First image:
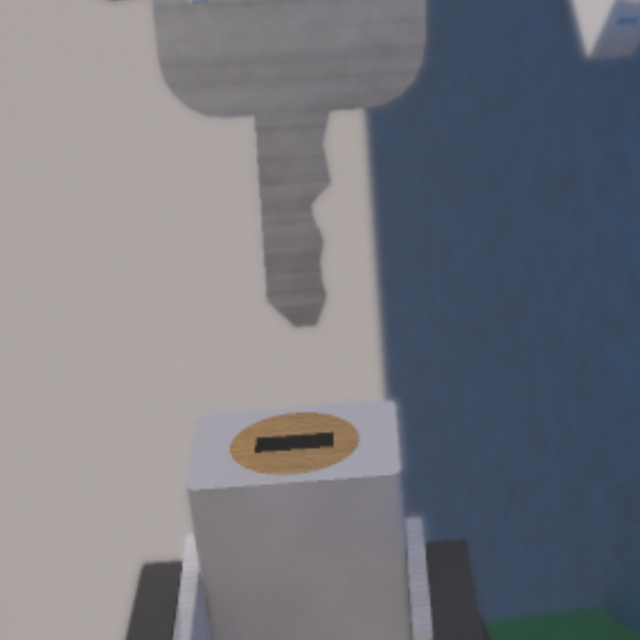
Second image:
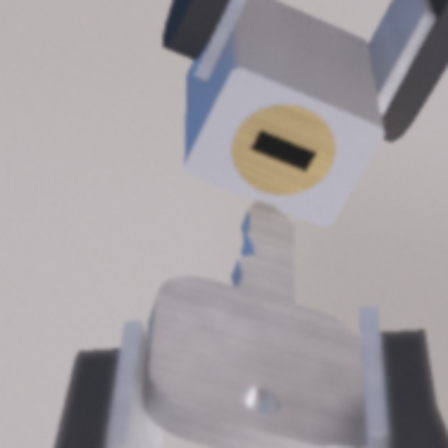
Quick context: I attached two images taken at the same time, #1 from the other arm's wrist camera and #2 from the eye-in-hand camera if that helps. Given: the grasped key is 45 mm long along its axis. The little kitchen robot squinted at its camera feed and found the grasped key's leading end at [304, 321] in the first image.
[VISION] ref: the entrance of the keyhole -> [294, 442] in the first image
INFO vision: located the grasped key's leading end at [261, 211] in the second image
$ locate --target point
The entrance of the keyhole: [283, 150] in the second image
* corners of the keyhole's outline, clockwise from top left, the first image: [256, 438], [333, 432], [333, 447], [254, 453]
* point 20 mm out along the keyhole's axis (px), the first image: [273, 258]
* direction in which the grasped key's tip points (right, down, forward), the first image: [0.03, 0.82, 0.57]
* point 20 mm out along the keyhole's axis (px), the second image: [290, 236]
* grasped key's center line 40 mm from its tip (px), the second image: [256, 413]
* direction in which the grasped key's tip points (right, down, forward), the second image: [0.00, -0.60, 0.80]
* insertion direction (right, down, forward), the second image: [-0.04, -0.63, 0.78]
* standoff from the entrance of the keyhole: 12.2 mm
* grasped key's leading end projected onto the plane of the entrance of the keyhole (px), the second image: [259, 160]
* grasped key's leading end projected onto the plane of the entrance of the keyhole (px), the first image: [316, 429]

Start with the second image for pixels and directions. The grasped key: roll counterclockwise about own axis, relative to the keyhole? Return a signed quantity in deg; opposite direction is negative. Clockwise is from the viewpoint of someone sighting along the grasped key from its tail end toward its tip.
6

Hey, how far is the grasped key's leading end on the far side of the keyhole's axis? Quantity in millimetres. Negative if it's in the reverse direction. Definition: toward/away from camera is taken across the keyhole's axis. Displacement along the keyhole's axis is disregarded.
1.2

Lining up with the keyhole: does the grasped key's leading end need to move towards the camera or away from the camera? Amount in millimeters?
towards, 1.2 mm

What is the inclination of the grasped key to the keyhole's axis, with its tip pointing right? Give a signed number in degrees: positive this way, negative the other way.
2

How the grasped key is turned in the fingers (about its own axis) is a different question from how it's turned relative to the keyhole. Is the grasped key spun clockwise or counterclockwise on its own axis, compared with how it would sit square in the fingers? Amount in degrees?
clockwise, 24 degrees

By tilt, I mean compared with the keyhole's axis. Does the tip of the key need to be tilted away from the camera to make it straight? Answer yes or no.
no

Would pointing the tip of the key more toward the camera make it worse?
No

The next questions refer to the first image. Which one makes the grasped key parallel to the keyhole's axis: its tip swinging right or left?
right

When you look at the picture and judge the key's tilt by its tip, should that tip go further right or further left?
The tip should go further right.
